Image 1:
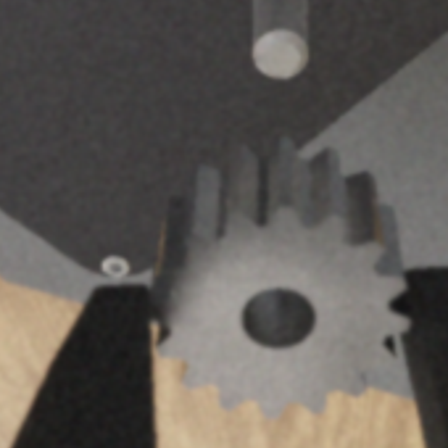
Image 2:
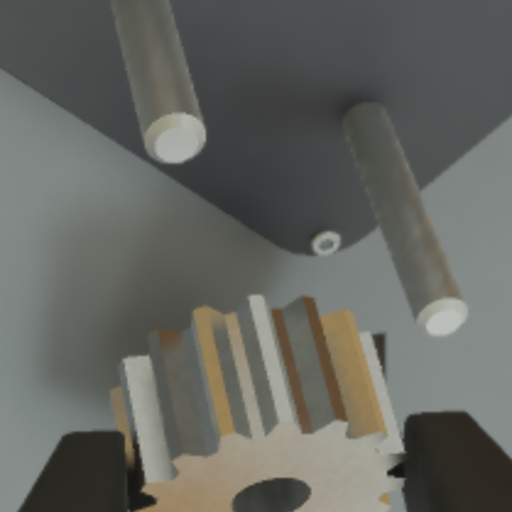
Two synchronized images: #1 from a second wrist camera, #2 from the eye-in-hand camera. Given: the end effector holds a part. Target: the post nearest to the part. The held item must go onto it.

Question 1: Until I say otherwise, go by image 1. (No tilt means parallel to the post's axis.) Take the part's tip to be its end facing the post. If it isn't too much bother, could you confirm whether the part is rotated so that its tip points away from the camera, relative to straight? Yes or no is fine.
Yes
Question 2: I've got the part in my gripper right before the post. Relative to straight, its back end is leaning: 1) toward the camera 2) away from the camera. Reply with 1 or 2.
1
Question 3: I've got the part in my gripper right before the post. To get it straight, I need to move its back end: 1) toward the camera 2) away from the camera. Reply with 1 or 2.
2
